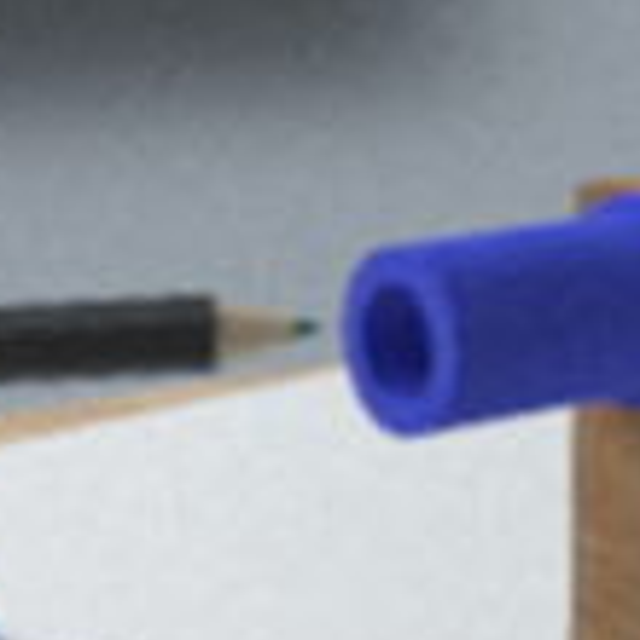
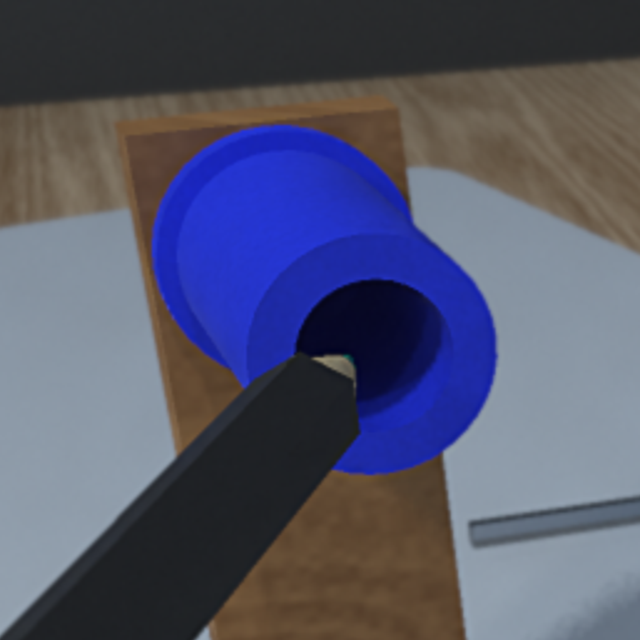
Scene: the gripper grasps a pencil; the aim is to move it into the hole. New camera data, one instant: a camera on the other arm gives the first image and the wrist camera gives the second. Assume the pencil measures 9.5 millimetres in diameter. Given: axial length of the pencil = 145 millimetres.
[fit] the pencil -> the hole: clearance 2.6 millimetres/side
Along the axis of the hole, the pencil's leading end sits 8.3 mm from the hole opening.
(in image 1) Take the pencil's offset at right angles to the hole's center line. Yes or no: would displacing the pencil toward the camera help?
Yes
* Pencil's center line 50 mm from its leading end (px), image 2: [141, 593]
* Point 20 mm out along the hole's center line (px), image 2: [432, 422]
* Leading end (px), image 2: [348, 360]
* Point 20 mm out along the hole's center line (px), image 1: [255, 368]
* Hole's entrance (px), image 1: [396, 344]
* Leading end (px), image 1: [318, 327]
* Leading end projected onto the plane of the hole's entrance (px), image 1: [375, 317]
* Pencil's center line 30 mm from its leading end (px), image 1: [66, 341]
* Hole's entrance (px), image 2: [375, 356]
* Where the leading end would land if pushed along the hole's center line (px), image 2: [327, 334]
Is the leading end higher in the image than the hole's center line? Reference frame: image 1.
Yes
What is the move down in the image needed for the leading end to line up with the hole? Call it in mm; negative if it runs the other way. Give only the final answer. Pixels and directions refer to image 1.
3.5
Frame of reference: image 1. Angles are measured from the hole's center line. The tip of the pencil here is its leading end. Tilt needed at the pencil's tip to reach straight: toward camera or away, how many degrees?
Away, 28°
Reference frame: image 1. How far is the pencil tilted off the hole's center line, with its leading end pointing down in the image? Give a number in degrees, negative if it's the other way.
6
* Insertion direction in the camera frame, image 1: [0.86, -0.25, 0.45]
